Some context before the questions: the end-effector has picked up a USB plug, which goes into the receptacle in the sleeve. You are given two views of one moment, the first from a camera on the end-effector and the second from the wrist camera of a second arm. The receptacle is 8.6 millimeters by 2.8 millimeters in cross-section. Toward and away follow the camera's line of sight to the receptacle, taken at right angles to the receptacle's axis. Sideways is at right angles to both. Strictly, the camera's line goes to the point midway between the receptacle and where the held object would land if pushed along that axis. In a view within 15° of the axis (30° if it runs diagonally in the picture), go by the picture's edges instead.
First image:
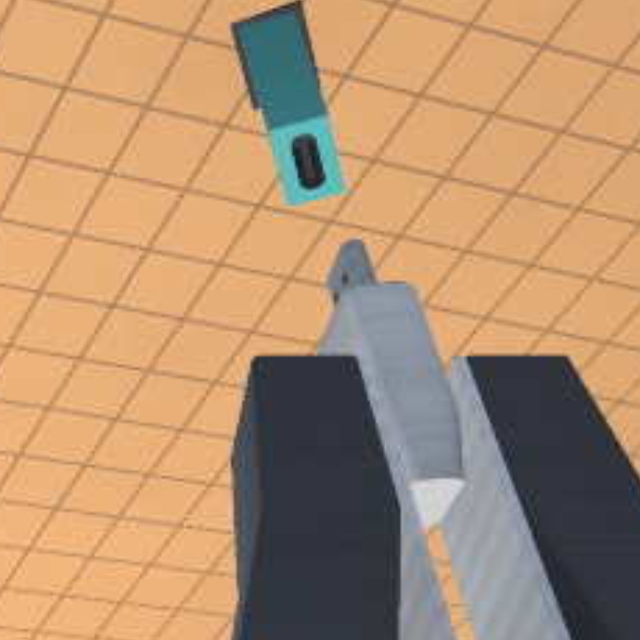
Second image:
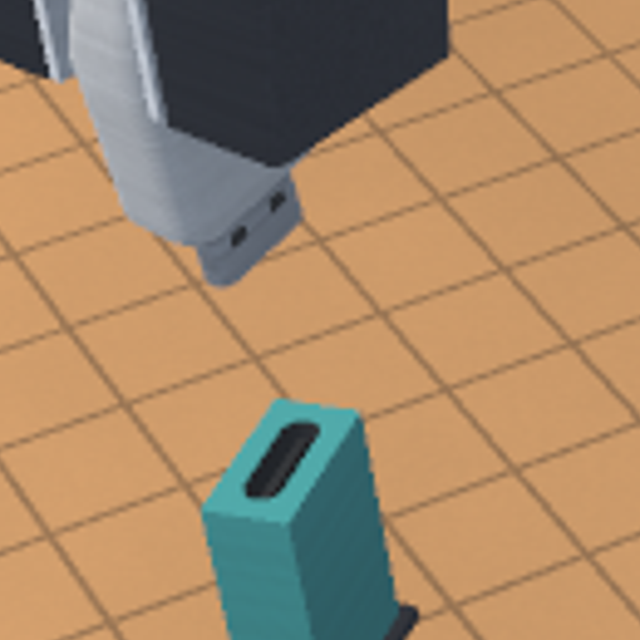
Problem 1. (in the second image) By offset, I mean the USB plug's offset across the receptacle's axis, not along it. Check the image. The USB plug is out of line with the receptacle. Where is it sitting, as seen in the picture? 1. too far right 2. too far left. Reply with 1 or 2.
1
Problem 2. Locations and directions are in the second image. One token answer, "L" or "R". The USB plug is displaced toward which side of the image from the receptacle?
R
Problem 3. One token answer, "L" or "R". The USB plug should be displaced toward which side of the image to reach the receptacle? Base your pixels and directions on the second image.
L
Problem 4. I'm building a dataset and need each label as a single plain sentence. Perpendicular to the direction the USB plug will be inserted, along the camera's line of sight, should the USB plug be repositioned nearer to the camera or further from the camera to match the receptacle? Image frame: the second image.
It should be repositioned nearer to the camera.
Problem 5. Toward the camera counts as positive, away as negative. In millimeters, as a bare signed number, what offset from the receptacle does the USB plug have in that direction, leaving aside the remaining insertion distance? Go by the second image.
-1
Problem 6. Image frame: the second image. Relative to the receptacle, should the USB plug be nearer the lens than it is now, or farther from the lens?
Nearer
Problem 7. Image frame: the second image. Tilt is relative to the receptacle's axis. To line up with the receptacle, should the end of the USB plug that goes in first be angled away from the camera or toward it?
toward
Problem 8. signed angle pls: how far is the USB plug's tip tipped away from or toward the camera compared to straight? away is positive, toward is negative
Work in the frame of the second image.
+9°
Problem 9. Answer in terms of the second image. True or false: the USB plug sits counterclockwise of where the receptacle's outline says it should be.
False.
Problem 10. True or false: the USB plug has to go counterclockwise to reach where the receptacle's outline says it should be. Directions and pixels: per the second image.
True.
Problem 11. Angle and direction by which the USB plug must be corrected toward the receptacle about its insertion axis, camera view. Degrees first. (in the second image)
20° counterclockwise
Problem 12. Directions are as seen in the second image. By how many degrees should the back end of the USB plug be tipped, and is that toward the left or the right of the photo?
4°, toward the right.
